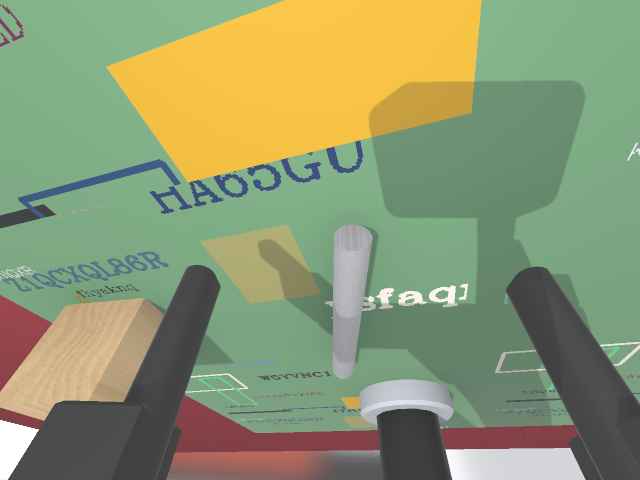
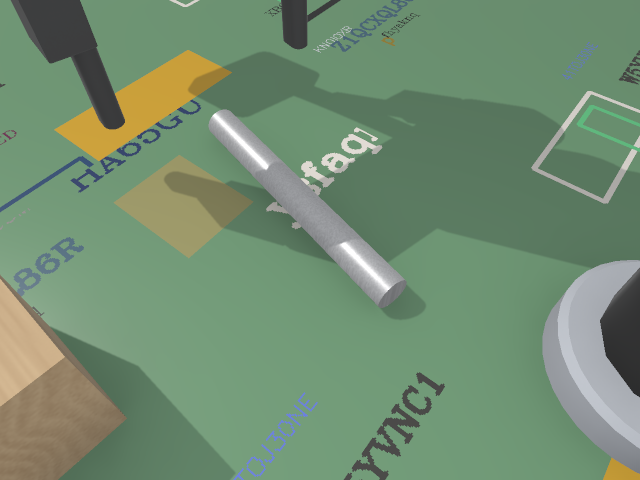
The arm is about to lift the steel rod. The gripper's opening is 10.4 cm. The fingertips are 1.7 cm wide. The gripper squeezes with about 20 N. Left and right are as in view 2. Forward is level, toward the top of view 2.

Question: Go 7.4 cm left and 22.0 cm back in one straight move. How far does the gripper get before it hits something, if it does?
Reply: About 11.2 cm
